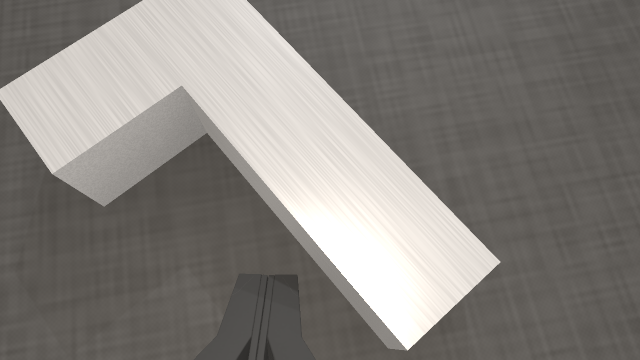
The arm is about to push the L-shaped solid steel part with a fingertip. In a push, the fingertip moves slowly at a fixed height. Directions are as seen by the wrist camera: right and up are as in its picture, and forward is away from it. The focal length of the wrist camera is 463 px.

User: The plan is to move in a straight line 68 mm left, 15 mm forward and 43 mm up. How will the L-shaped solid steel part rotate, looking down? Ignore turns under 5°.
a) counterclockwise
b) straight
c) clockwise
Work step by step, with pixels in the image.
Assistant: The push goes from (269, 295) to (47, 141).
In the image, it goes mostly left.
The center of mass is at (248, 140). Projected to the push's height, it's at (251, 147).
The push's line passes below the center of mass.
Pushing left, below the center of mass, turns it clockwise.
Answer: c

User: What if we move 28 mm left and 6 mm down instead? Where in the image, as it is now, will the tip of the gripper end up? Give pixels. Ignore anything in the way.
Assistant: (164, 316)
